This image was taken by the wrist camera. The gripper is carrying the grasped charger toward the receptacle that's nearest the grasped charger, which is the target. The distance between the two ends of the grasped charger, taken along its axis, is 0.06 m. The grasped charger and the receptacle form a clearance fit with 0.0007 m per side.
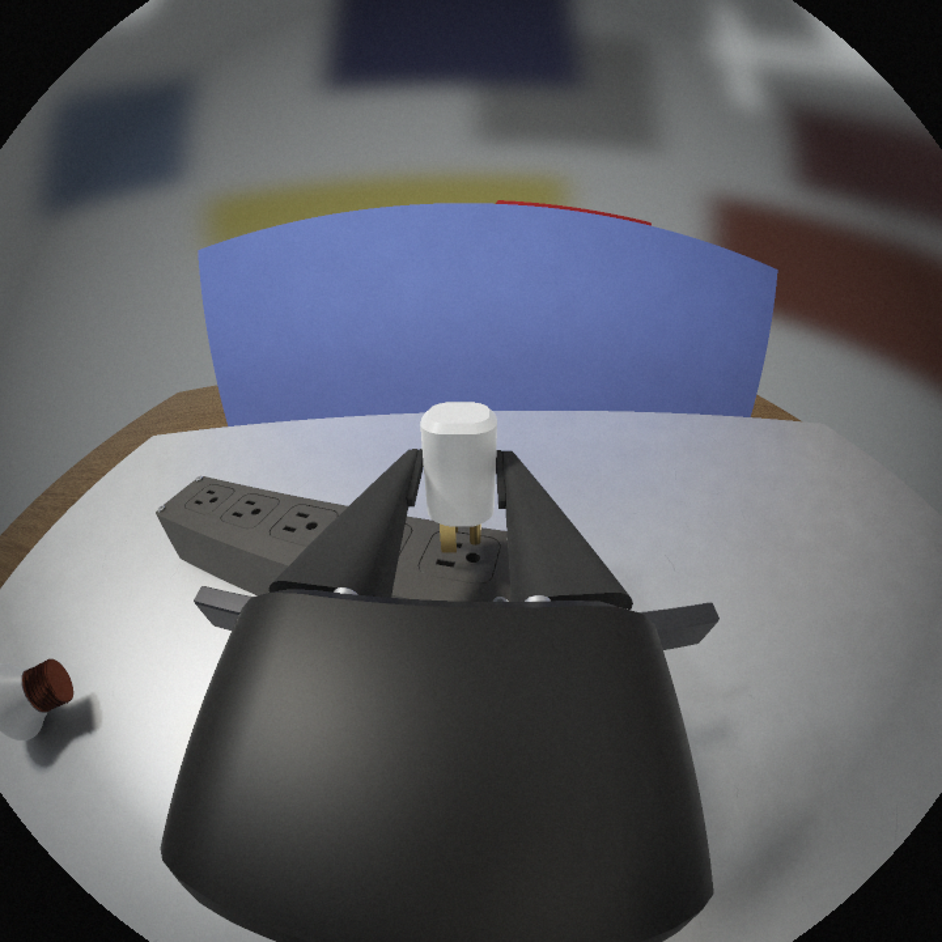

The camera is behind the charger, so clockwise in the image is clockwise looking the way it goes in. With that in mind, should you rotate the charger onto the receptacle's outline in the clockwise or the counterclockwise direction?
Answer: Rotate it in the clockwise direction.

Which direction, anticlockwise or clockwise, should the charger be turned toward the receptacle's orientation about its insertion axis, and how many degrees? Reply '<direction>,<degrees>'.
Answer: clockwise,12
